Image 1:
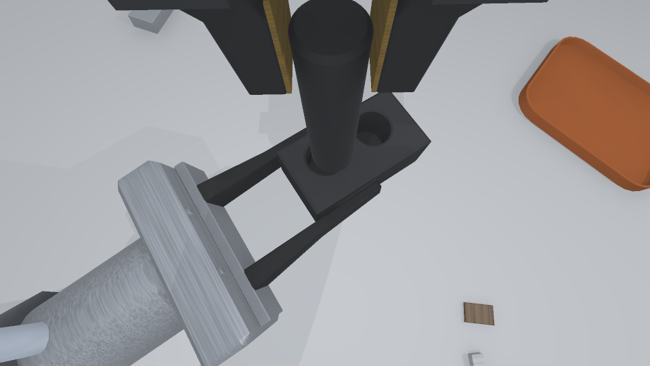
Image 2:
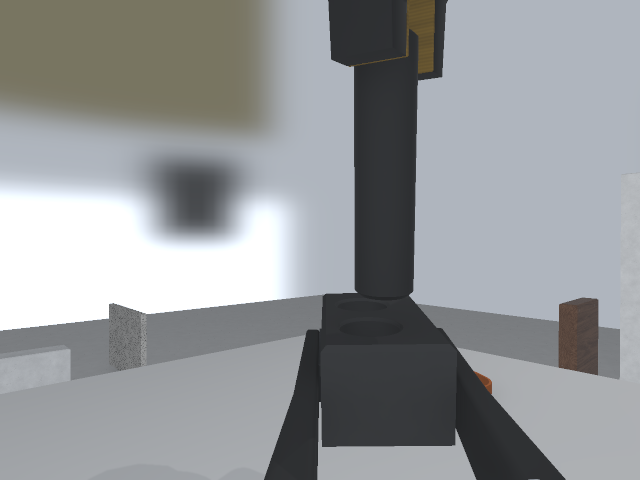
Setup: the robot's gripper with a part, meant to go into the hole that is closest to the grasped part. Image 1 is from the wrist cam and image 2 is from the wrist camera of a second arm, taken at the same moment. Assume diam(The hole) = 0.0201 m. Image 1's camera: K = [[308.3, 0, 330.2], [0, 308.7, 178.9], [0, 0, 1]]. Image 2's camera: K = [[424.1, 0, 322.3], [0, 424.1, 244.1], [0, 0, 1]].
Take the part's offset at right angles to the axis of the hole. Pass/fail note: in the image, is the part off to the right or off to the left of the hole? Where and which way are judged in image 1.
Off to the right
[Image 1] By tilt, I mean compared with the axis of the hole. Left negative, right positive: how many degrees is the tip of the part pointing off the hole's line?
2°
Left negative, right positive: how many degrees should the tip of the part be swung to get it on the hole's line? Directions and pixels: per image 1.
-2°
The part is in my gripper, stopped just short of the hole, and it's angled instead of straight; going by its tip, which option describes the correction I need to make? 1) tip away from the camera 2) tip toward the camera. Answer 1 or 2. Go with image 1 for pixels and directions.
2
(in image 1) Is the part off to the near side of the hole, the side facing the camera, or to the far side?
near
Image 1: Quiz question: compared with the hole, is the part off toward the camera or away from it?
Toward it
